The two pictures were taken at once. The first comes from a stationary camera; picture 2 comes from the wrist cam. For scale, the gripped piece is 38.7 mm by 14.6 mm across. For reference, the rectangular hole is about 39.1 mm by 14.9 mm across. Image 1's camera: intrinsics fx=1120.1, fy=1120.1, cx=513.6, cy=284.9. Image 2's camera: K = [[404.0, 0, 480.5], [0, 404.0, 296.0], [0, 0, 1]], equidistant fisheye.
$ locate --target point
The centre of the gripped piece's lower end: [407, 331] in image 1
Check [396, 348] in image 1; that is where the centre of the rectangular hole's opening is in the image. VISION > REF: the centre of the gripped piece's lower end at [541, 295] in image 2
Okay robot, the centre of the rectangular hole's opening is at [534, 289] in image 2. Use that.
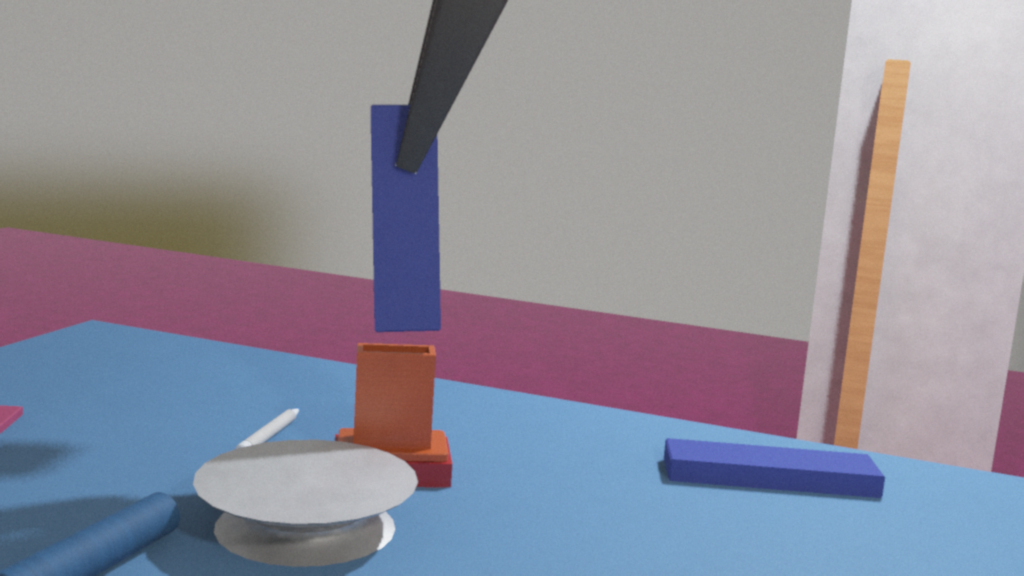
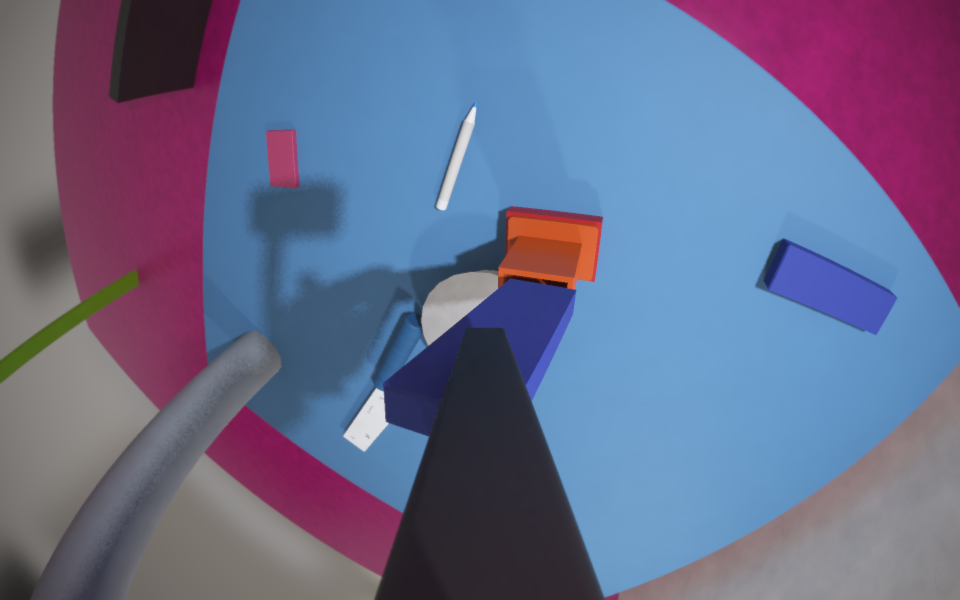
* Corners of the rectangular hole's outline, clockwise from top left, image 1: [362, 344], [428, 346], [430, 353], [362, 351]
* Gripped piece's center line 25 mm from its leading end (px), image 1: [406, 288]
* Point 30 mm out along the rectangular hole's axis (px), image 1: [398, 299]
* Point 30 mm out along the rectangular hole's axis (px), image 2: [523, 314]
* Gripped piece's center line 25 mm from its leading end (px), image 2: [531, 309]
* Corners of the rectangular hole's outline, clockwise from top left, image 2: [503, 273], [567, 282], [565, 304], [502, 295]
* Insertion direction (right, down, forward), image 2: [0.30, -0.46, 0.83]
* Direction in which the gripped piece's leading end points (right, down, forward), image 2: [0.35, -0.28, 0.89]
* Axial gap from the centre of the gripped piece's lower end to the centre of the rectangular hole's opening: 10.5 mm
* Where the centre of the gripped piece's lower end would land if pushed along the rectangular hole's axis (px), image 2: [544, 287]
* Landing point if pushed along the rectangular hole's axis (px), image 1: [406, 348]
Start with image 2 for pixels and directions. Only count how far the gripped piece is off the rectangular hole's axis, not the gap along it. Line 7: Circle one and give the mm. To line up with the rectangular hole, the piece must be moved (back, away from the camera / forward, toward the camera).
Back, away from the camera, 3.6 mm
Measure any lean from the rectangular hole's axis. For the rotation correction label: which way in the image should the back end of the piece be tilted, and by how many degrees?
Right, 6°
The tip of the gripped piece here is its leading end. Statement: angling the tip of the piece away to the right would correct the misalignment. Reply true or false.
false
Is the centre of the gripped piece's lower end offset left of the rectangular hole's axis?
No
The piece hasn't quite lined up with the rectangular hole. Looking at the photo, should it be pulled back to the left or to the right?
It should be pulled back to the left.
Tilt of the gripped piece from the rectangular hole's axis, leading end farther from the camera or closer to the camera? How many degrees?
10° farther
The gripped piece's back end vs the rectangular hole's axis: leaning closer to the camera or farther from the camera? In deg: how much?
10° closer
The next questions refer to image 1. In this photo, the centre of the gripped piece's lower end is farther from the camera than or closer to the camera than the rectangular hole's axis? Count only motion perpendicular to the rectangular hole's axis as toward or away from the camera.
Farther
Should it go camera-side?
Yes.
